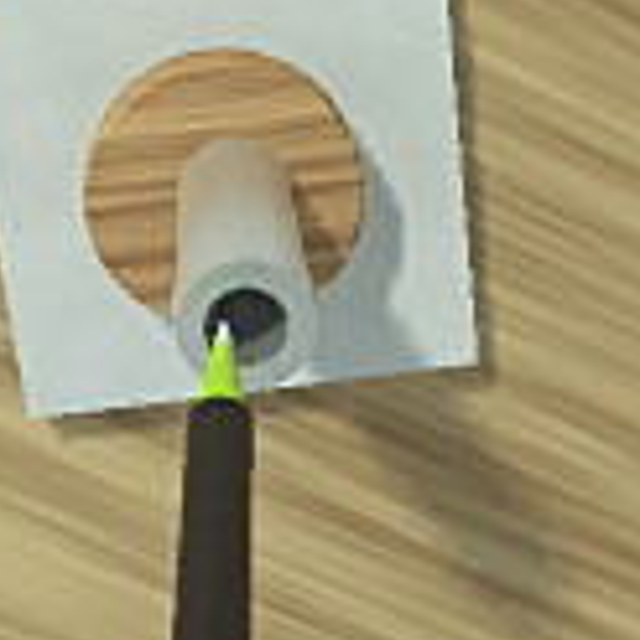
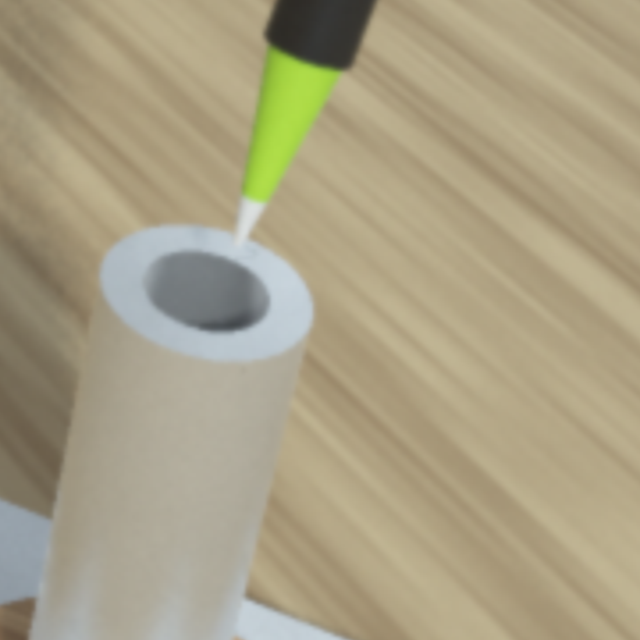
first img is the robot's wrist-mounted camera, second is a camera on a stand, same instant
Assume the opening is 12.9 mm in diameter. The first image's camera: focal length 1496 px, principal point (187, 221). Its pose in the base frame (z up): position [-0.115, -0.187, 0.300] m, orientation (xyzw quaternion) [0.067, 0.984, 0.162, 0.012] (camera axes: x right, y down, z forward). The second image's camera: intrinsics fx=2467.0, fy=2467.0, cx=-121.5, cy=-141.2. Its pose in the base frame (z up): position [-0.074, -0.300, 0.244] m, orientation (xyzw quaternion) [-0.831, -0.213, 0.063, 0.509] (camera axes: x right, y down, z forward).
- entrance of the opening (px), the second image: (206, 290)
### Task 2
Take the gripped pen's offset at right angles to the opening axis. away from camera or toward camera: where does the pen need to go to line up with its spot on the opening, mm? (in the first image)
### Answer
away from camera, 5 mm
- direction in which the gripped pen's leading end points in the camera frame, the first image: [0.04, -0.55, 0.83]
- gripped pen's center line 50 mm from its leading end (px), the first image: (213, 587)
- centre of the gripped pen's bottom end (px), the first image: (224, 324)
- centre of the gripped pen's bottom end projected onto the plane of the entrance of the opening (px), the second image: (217, 329)
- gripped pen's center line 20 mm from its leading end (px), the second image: (304, 58)
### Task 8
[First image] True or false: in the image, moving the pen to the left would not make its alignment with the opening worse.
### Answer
False
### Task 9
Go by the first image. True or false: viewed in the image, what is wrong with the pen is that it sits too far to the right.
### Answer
False
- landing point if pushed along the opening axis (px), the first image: (222, 297)
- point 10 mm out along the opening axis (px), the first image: (248, 353)
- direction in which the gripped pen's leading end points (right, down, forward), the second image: [-0.28, 0.92, 0.28]
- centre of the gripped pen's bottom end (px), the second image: (236, 244)
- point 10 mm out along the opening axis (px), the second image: (224, 210)
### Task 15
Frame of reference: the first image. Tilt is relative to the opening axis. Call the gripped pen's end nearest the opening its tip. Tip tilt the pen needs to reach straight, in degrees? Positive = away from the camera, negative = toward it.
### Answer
+15°
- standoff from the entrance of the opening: 10 mm
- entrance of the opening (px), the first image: (246, 327)
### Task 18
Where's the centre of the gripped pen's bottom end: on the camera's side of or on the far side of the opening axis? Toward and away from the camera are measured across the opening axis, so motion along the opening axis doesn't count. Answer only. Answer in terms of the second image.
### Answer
camera's side
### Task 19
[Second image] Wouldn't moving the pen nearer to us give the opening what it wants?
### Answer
No
